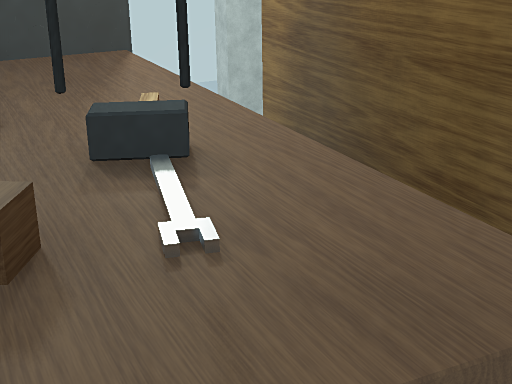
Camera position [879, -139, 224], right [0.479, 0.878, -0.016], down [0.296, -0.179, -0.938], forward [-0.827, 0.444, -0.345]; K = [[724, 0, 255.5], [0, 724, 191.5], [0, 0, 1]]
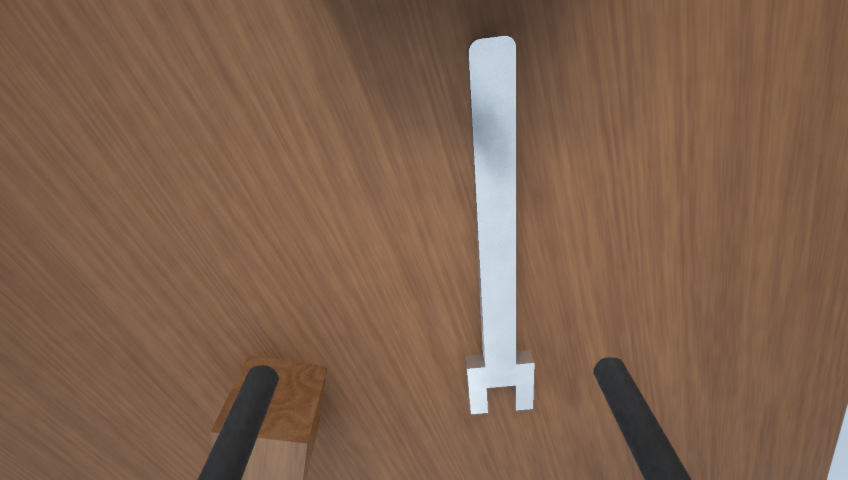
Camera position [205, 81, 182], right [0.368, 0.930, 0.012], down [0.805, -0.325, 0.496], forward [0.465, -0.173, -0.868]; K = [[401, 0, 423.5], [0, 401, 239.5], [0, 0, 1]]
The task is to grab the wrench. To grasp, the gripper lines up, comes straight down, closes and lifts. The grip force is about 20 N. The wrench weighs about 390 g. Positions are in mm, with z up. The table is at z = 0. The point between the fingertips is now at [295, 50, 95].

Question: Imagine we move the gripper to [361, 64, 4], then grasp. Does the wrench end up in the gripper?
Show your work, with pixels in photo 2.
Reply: Open fingertips: [410, 317] and [576, 313]
Their height above the table: 4 mm
Way in: clear.
The fingers overlap it by 6 mm from their tips.
Width at the pads: 17 mm
Once gripped, the pads press on it about 5° from head-on.
Weight: about 390 g
Center of mass: [496, 283], 23 mm horizontally from the middle of where it's gripped
The pads can hold that.
Answer: Yes
